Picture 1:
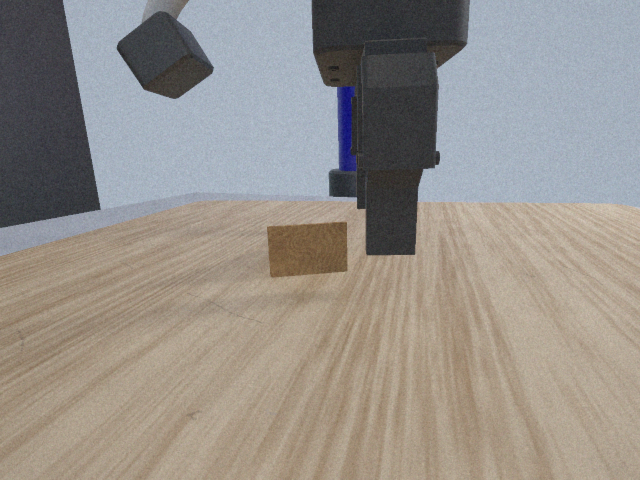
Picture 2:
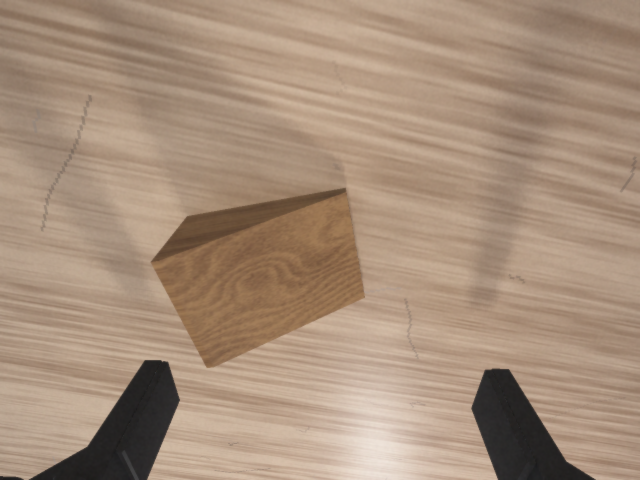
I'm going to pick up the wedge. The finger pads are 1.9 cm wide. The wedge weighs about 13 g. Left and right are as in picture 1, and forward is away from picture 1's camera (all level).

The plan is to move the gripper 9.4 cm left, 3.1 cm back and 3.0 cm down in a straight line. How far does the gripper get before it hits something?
About 5.1 cm
